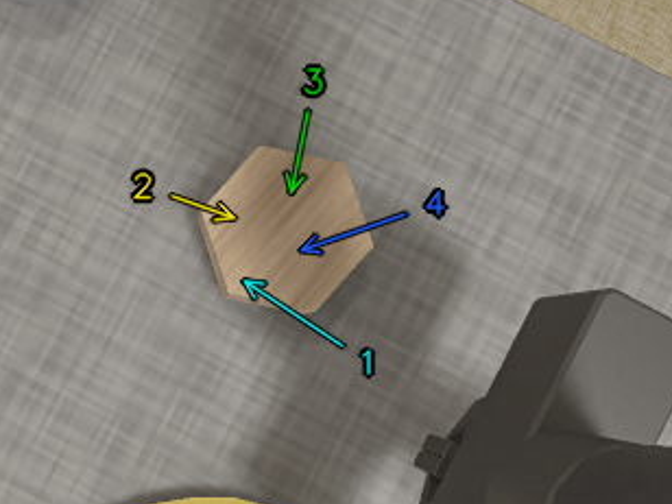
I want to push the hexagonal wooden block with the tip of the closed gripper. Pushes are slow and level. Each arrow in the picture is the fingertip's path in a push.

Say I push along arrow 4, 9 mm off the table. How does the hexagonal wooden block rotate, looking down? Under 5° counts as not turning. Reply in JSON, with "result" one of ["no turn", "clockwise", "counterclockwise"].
{"result": "clockwise"}
